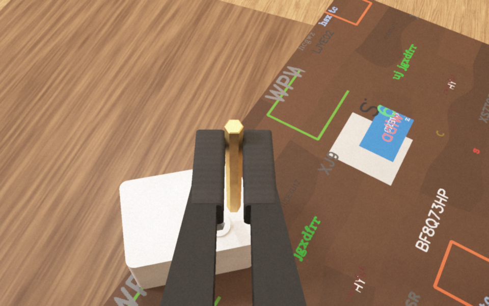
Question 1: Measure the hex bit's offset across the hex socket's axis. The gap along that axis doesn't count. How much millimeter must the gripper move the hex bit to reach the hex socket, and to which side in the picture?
7.8 mm to the left

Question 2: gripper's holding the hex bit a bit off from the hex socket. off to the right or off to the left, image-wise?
to the right

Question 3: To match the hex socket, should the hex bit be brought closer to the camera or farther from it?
Closer

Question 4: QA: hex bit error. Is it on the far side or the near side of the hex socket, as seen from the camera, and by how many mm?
Far side, 5.0 mm

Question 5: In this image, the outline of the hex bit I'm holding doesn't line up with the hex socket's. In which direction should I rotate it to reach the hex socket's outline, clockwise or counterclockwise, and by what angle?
Counterclockwise, 12°.

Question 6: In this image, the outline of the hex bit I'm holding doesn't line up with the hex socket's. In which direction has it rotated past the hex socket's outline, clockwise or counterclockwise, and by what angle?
Clockwise, 12°.

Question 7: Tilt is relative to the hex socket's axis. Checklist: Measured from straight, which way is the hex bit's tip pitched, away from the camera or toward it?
The tip is pitched 2° away from the camera.

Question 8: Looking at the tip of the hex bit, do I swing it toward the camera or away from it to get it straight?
Toward

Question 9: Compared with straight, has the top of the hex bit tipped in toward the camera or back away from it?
It has tipped 2 degrees in toward the camera.
